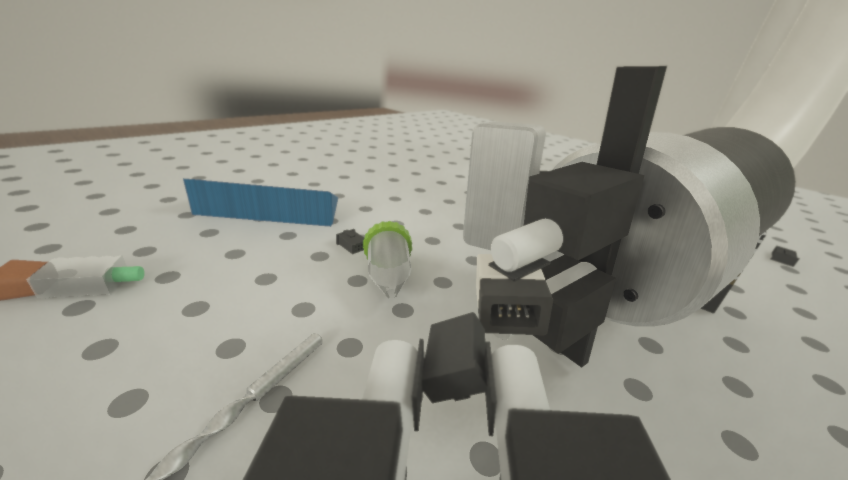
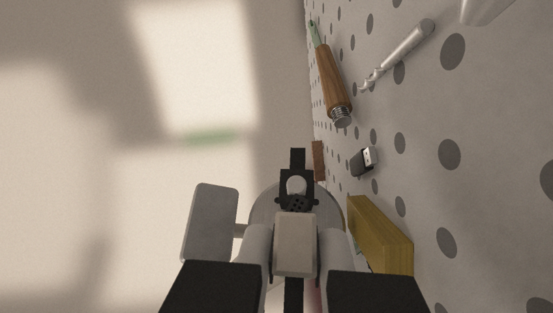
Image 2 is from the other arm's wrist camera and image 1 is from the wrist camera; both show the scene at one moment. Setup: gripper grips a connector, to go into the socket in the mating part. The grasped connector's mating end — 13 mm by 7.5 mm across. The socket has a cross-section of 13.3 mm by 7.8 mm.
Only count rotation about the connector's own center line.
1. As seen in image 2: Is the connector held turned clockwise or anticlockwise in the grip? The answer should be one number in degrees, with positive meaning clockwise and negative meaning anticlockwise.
27
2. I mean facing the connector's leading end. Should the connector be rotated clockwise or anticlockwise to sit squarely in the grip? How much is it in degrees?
anticlockwise, 27 degrees
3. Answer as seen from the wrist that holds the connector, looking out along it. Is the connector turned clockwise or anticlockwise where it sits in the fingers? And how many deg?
anticlockwise, 27 degrees
